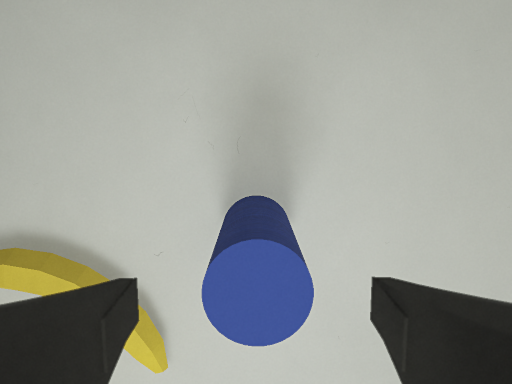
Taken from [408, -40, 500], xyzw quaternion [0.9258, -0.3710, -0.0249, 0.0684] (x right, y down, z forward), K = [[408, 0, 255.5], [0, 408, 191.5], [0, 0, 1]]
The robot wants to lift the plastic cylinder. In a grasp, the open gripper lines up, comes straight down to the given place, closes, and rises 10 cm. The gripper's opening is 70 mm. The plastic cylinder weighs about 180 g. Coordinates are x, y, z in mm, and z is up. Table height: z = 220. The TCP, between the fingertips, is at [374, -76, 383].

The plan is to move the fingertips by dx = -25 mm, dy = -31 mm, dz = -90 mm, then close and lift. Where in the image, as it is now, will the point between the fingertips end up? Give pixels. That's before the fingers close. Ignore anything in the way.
[260, 300]

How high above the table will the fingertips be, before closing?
73 mm

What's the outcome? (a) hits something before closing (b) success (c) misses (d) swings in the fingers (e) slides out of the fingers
b
